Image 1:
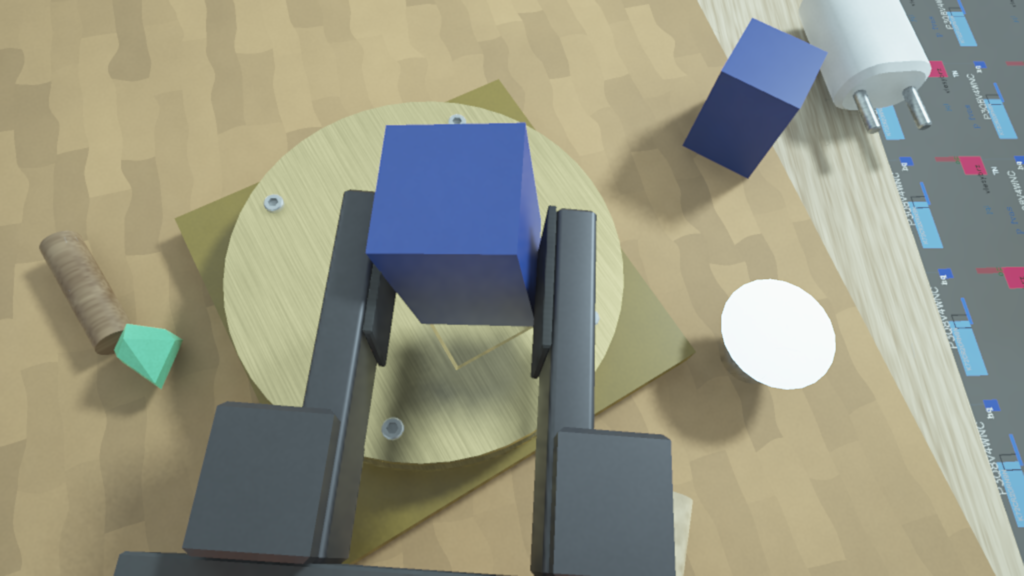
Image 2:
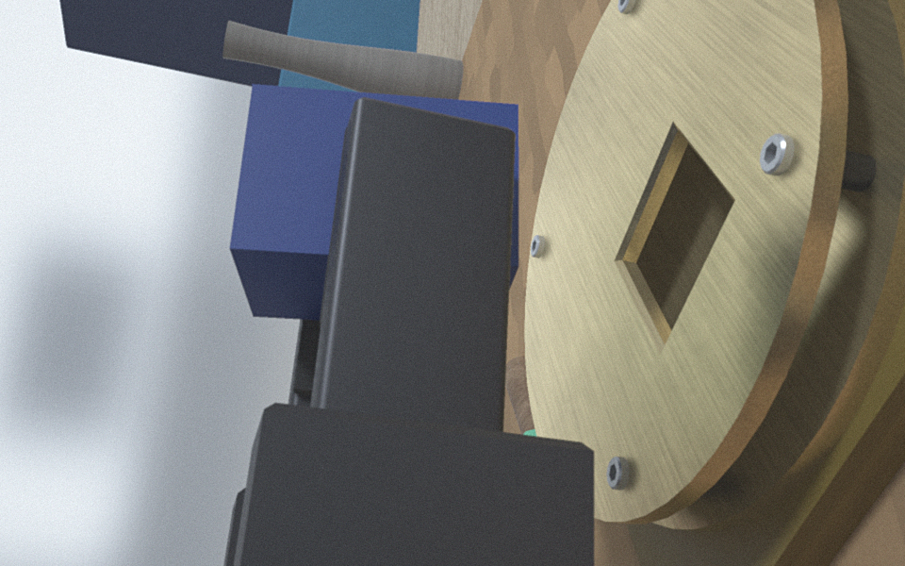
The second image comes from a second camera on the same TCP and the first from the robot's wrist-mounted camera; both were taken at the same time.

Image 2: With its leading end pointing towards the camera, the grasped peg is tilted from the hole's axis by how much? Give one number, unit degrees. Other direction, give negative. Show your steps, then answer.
If it were straight, the grasped peg would be seen about 74° from end-on
It's seen about 83° from end-on
Its rear end leans 83 - 74 = 9° farther from the camera, so its leading end points closer to the camera
So: 9
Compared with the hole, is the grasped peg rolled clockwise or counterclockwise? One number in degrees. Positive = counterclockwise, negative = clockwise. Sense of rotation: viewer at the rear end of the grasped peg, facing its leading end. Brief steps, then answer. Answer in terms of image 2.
Across its leading end, its midline runs from x=505, y=301 to x=505, y=150
Matched to the hole, that would run from x=512, y=267 to x=498, y=185
So it's rolled about 35° clockwise
So: -35
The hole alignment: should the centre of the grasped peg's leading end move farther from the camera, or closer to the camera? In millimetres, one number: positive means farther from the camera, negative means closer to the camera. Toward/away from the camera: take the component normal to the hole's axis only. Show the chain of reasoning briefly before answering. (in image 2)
Image 2: leading end at x=505, y=223, hole at x=666, y=234
Image 1: leading end at x=482, y=271, hole at x=476, y=300
Let g be the gap along the axis, d the offset away from image 2's camera, and s the offset downward in image 2
s ≈ 3.0 mm
In image 2 it looks 23.9 mm out along the axis: 0.9 g + 0.44 d = 23.9
In image 1 it looks 1.0 mm across the axis (right is positive): -0.85 d - 0.52 s = 1.0
Solving: g = 28.0 mm, d = -3.0 mm
So: 3.0
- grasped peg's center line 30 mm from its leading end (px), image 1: x=456, y=208
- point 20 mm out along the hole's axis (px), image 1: x=477, y=270
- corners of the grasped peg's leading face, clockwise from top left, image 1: x=433, y=221, x=541, y=221, x=535, y=326, x=421, y=324
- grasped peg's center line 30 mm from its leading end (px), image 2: x=308, y=210
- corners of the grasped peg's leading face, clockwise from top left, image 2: x=518, y=104, x=519, y=266, x=493, y=330, x=494, y=189
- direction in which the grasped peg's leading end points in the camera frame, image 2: [1.00, 0.06, 0.08]
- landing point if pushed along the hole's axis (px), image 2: x=671, y=254
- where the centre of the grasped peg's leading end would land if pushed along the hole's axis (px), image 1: x=479, y=315
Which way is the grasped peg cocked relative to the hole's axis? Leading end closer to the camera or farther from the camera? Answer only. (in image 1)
farther
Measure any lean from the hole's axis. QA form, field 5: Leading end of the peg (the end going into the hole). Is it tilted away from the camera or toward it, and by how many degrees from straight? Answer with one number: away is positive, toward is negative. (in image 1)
2°
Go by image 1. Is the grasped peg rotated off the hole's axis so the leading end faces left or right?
right
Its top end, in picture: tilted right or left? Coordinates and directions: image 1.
left
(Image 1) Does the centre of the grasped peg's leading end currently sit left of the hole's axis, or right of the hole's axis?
right
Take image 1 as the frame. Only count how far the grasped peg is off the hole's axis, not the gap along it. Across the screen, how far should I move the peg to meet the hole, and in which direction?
1.1 mm to the left
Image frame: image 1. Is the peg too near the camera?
Yes
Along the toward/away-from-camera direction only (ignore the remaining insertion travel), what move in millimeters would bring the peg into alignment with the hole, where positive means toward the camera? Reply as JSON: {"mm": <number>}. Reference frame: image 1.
{"mm": -4.1}
